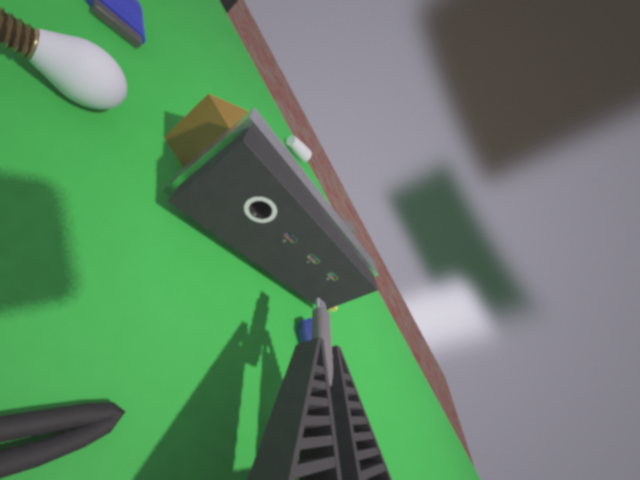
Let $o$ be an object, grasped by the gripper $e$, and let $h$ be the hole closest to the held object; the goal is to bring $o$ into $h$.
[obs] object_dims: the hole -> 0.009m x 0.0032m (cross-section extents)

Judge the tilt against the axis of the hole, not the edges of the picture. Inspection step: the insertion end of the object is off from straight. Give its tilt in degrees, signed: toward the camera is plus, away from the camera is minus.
-5°
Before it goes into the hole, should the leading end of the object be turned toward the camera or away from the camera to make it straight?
toward
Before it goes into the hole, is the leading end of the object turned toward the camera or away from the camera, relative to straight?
away
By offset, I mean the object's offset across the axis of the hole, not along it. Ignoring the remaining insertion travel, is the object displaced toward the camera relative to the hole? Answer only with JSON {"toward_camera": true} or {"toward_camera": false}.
{"toward_camera": false}
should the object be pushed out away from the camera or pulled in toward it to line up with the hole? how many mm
pulled in toward the camera, 6.2 mm
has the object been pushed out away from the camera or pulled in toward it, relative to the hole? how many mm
pushed out away from the camera, 6.2 mm
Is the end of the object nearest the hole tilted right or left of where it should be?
right
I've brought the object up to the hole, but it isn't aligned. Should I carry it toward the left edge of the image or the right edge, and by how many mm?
The left edge, 2.4 mm
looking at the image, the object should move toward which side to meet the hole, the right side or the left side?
the left side
